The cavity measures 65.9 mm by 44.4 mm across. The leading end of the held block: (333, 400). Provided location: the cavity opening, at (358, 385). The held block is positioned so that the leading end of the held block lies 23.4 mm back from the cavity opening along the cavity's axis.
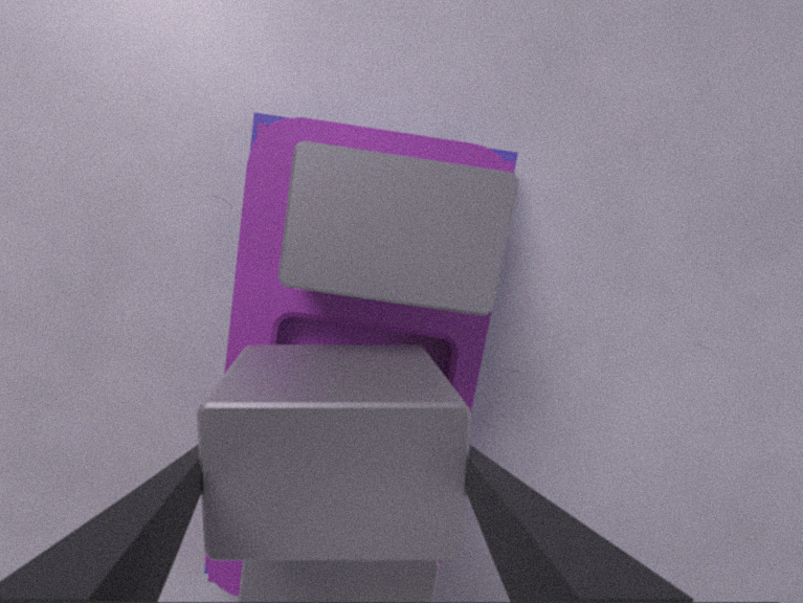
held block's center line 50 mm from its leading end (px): (333, 460)
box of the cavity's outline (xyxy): [264, 314, 455, 452]
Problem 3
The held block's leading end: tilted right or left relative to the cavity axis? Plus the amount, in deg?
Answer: left, 1°
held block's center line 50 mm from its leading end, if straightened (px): (331, 457)
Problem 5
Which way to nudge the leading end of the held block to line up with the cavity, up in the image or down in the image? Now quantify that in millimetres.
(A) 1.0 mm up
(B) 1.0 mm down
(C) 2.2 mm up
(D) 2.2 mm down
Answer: B
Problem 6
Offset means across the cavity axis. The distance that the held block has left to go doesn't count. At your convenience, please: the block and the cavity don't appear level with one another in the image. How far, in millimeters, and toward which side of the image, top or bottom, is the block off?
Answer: Toward the top, 1.0 mm
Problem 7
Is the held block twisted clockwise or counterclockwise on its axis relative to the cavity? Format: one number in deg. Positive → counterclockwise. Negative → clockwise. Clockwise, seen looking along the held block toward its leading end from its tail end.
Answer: +8
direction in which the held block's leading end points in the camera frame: [0.00, -0.22, 0.98]
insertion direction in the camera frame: [0.01, -0.20, 0.98]
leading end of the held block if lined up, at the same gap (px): (360, 403)
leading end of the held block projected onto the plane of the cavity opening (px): (334, 382)
